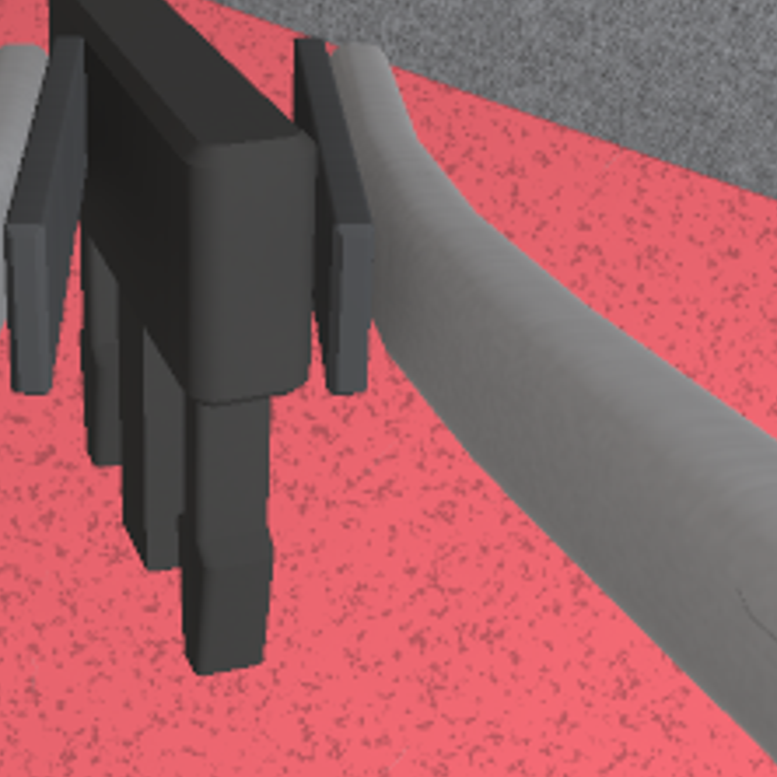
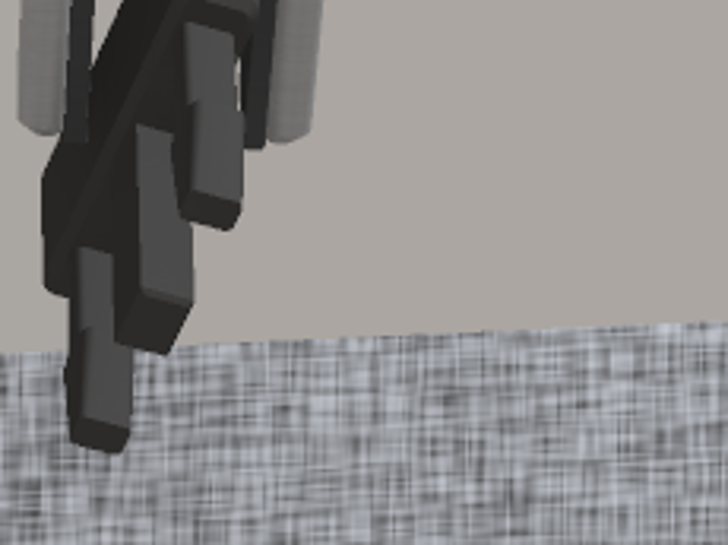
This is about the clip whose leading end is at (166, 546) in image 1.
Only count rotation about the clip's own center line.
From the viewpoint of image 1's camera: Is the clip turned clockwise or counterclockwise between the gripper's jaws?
counterclockwise

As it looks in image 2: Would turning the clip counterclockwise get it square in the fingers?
yes

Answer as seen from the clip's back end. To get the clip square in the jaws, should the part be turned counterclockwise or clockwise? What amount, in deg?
17 deg clockwise
